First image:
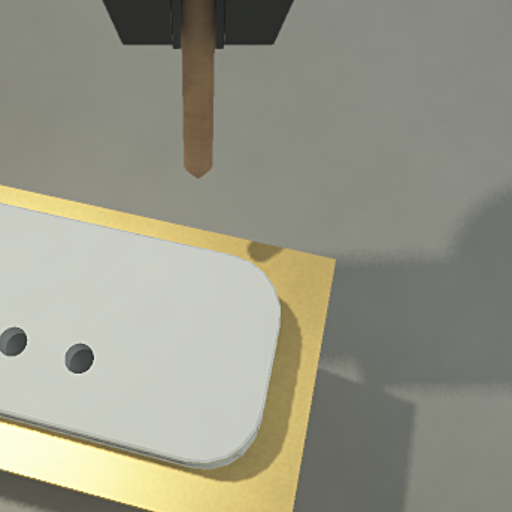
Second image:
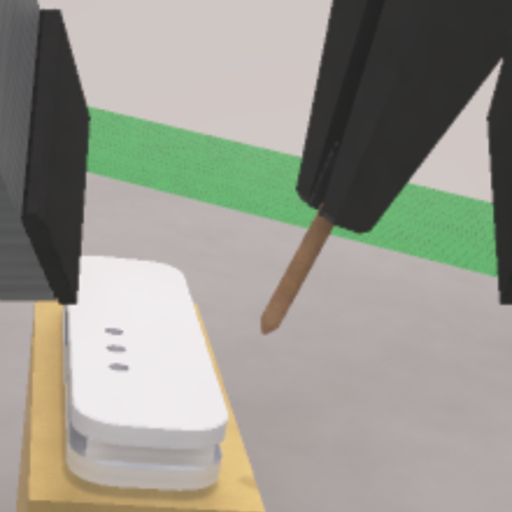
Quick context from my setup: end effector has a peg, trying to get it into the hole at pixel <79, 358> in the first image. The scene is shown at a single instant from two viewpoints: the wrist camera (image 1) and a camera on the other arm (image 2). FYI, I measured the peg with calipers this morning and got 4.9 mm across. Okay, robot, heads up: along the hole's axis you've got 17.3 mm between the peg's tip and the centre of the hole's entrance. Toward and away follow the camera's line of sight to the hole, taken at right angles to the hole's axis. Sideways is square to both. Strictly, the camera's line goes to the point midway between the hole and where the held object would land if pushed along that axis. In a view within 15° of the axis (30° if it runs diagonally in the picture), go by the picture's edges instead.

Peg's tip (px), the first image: [198, 175]
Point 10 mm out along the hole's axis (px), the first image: [68, 346]
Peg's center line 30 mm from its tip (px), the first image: [198, 37]
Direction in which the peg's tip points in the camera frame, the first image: [0.00, 0.75, 0.66]
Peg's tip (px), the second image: [263, 333]
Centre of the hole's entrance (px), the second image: [118, 367]
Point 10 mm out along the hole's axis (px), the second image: [123, 329]
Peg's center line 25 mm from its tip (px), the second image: [314, 239]
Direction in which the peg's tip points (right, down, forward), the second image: [-0.47, 0.85, 0.23]
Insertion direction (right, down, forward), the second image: [-0.16, 0.92, 0.36]
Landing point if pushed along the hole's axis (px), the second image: [252, 401]
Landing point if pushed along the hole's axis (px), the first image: [202, 210]

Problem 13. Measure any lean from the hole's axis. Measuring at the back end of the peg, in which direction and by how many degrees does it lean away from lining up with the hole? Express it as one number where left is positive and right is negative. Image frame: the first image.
-10°

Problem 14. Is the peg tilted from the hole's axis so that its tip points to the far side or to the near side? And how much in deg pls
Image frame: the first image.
Near side, 17 degrees

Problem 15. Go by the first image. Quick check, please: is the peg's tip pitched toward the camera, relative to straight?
Yes

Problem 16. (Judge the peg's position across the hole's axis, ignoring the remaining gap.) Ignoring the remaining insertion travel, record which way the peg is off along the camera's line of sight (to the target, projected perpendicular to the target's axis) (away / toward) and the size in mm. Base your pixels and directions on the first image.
Away, 16 mm

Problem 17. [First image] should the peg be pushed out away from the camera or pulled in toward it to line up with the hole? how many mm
pulled in toward the camera, 16 mm
